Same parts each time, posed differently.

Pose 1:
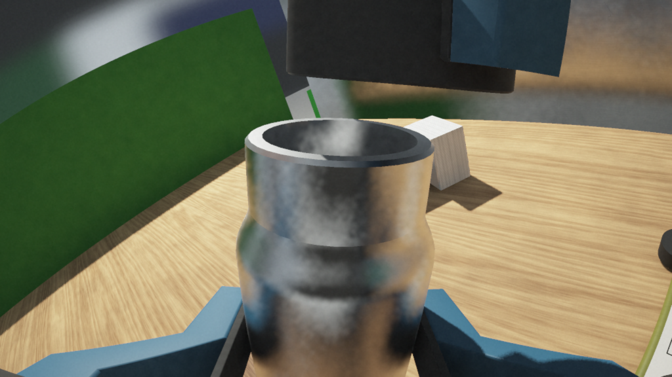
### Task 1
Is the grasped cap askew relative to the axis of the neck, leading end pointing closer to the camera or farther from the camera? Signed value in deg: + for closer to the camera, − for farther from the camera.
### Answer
0
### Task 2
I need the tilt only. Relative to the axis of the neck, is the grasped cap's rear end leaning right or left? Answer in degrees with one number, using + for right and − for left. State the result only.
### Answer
0
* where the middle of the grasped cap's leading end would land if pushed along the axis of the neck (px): (396, 131)
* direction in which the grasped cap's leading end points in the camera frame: [-0.04, 0.93, 0.37]
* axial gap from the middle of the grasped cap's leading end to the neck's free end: 8.0 mm

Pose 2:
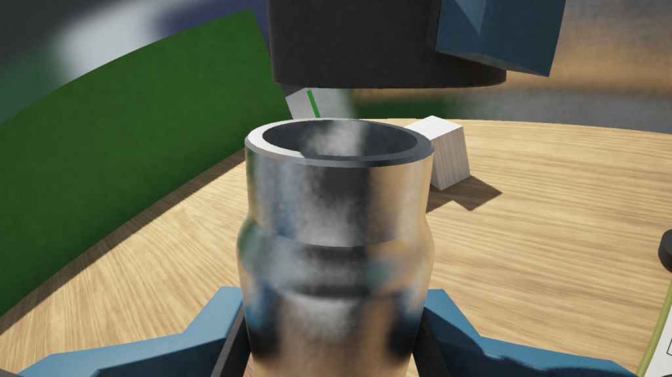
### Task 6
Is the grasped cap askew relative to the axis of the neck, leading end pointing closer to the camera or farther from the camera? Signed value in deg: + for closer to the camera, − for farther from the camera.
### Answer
-2
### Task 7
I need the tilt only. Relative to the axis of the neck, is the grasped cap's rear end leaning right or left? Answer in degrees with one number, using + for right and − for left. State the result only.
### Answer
-5
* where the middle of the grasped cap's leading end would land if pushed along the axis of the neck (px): (385, 132)
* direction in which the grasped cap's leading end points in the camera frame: [0.05, 0.91, 0.40]
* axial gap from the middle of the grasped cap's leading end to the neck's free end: 8.3 mm

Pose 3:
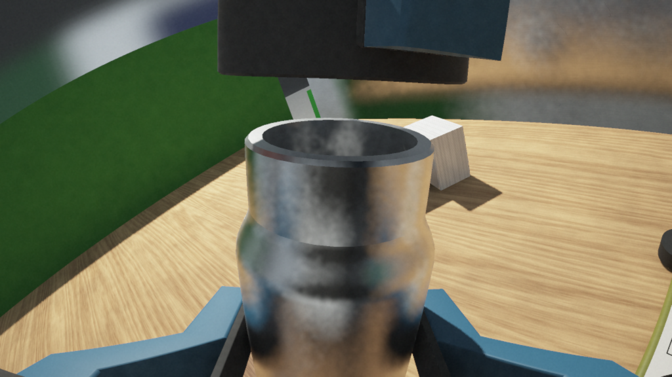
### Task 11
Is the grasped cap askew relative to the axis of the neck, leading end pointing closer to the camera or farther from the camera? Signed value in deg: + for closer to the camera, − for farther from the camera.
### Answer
0
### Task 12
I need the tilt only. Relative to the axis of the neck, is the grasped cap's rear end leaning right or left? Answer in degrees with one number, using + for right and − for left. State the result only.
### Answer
0
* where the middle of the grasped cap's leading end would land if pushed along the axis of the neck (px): (340, 134)
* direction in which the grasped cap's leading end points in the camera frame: [-0.04, 0.93, 0.37]
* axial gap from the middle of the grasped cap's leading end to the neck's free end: 8.4 mm

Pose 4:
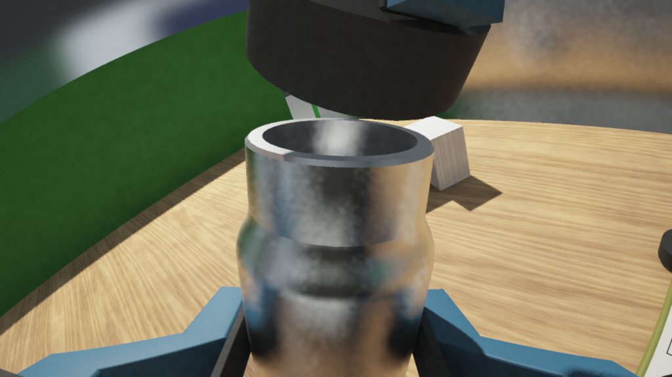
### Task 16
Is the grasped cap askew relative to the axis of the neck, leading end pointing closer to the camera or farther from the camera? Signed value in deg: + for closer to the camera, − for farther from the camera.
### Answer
-27
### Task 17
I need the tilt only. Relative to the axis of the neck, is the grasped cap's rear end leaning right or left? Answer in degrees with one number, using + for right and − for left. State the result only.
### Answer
10
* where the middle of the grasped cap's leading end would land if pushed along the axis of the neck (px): (352, 126)
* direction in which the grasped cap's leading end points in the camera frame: [-0.19, 0.64, 0.75]
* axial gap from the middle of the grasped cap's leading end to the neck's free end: 11.0 mm

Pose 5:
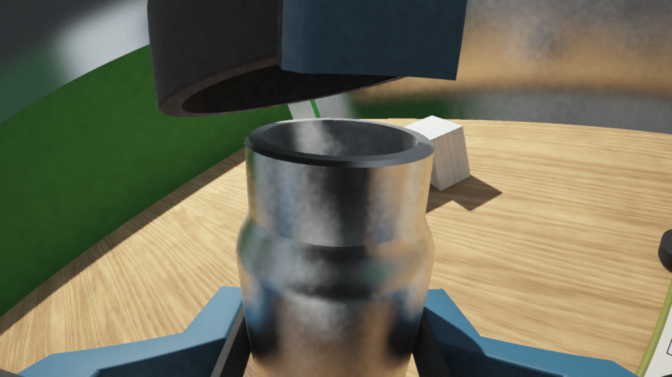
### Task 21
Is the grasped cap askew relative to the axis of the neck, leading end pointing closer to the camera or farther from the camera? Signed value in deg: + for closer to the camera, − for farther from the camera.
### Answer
13
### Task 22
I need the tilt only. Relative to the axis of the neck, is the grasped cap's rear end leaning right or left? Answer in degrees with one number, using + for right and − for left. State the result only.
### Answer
-12
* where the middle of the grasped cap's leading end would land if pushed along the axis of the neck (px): (300, 144)
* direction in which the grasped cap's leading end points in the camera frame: [0.18, 0.97, 0.16]
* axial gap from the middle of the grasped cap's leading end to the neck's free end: 6.8 mm

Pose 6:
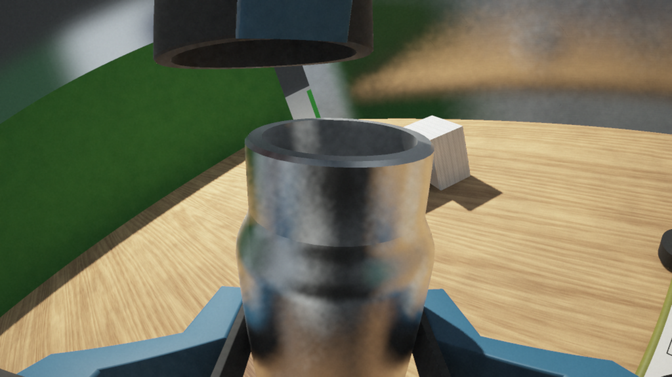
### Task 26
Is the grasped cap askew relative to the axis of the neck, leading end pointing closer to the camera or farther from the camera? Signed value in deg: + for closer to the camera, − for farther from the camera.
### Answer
8
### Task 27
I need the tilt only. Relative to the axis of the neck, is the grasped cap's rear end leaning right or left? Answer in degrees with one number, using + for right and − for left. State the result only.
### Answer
-2
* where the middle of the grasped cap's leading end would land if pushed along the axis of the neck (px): (263, 125)
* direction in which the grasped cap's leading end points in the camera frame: [0.02, 0.97, 0.25]
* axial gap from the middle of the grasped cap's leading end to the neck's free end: 10.4 mm

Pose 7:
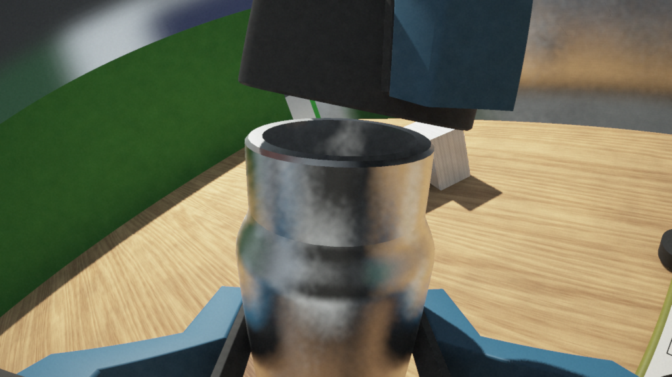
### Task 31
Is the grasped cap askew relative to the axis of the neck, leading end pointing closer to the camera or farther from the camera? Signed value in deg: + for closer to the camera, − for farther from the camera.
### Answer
4
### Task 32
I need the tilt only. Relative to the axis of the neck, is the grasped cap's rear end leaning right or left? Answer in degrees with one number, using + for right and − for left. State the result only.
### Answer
9
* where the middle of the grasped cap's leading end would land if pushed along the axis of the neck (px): (354, 132)
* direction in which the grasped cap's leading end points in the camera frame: [-0.19, 0.93, 0.30]
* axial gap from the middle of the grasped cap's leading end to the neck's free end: 4.5 mm

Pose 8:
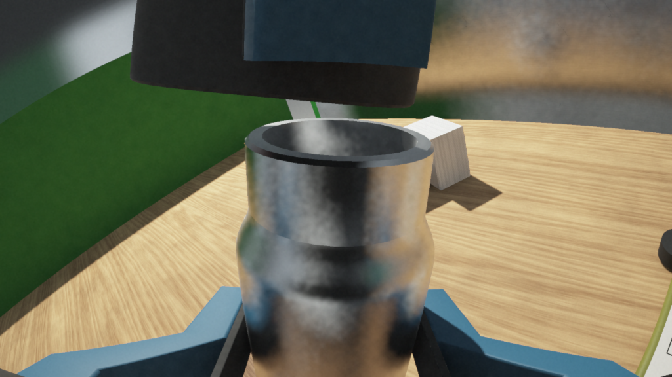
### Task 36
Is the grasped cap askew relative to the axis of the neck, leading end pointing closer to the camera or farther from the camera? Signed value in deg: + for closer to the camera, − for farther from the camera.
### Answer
1
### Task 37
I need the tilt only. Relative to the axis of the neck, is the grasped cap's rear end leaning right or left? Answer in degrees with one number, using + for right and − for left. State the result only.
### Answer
6
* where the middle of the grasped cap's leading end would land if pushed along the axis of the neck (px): (273, 144)
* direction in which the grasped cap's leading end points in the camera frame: [-0.14, 0.93, 0.34]
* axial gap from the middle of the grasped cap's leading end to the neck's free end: 7.2 mm
